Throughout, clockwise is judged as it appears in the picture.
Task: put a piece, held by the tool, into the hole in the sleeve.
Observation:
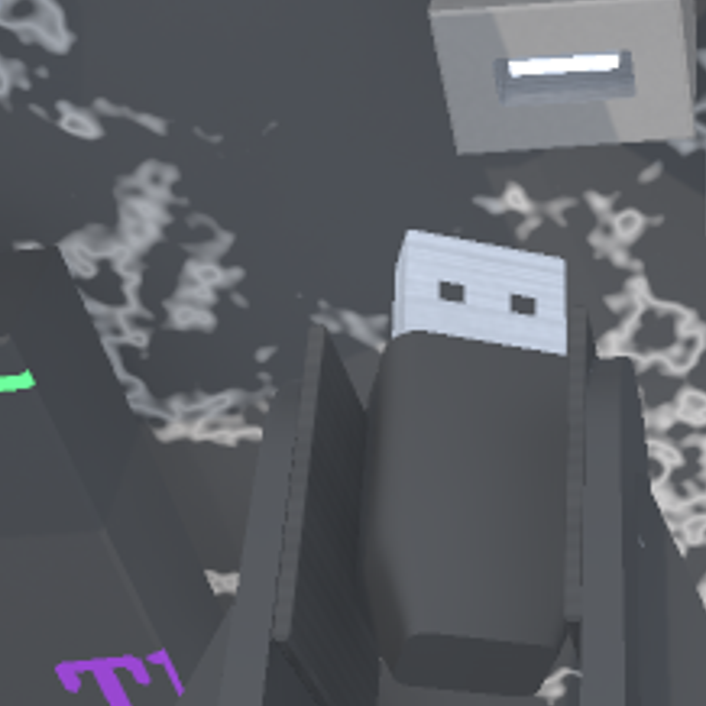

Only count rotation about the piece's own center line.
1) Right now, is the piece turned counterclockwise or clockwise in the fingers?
clockwise
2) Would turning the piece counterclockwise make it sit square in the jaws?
yes
